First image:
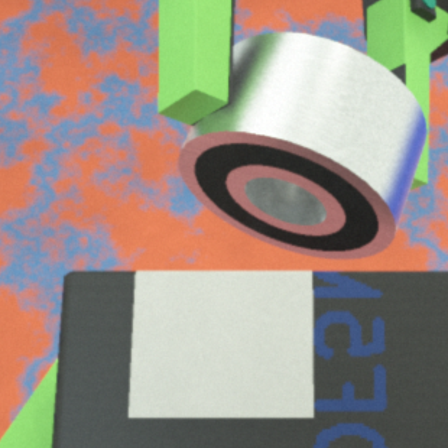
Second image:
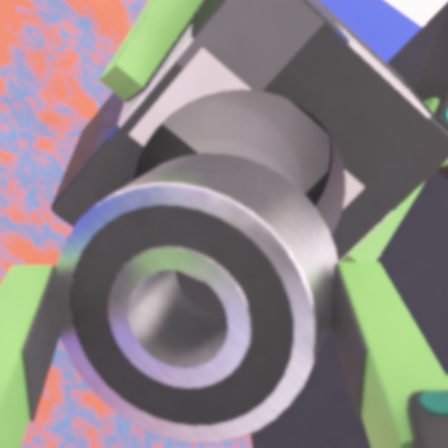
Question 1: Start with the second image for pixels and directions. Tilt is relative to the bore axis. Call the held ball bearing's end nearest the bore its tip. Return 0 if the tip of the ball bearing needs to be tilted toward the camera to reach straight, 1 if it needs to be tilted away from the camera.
0
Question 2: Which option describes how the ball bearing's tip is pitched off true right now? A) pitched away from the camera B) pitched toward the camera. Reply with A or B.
A
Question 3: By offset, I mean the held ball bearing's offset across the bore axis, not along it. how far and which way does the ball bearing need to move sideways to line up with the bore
5.6 mm right
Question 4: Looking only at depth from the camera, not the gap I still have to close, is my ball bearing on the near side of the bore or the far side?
It's on the far side.
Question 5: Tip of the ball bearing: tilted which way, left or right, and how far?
17.7° to the right
